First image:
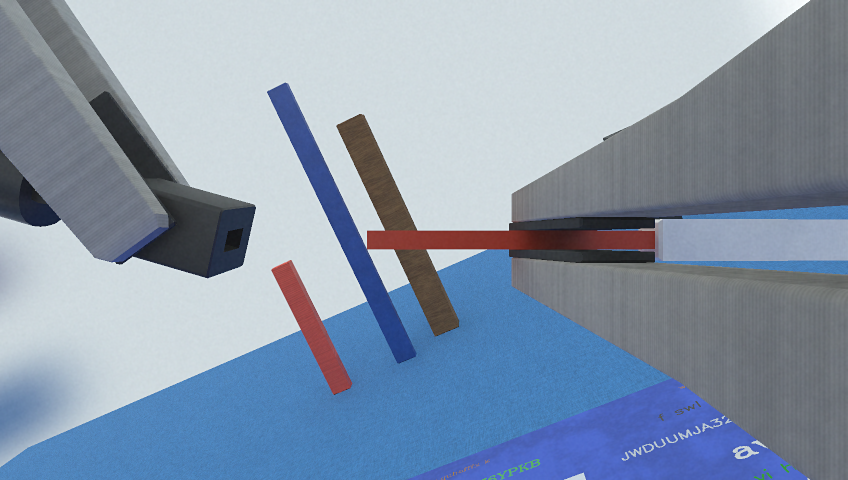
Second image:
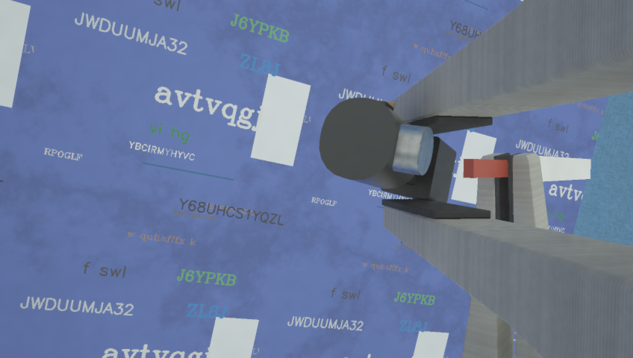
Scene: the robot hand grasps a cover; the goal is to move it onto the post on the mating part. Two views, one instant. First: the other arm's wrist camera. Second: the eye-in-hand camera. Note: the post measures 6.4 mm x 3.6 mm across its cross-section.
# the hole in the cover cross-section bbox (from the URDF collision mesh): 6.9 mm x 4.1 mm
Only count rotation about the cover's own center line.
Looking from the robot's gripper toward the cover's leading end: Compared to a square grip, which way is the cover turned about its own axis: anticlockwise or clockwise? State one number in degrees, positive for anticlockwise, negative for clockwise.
-8

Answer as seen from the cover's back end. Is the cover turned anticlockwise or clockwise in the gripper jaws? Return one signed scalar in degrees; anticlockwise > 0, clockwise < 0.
-8

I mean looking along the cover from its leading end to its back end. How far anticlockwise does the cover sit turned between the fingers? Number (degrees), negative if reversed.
8

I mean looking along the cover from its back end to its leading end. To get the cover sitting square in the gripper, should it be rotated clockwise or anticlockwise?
Anticlockwise
